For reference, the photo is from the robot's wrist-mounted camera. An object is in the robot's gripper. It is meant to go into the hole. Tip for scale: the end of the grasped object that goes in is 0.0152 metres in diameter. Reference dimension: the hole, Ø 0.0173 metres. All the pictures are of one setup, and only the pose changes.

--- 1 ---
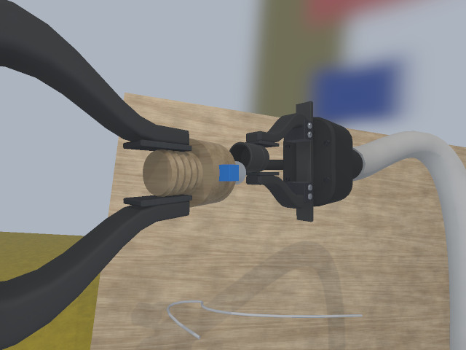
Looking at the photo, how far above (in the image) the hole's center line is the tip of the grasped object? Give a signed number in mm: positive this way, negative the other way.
-10.4
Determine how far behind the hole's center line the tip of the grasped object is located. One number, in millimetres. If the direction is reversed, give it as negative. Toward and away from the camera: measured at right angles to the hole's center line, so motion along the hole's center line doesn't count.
+1.0
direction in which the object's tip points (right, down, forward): [0.55, 0.00, 0.83]

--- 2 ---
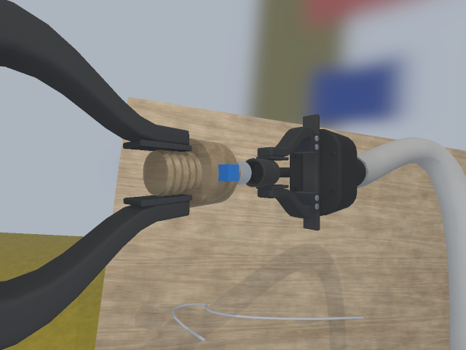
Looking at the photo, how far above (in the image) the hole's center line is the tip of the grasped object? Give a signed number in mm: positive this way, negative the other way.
0.0
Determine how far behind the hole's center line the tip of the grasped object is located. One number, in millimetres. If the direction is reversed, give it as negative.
0.0
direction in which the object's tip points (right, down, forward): [0.63, 0.00, 0.78]
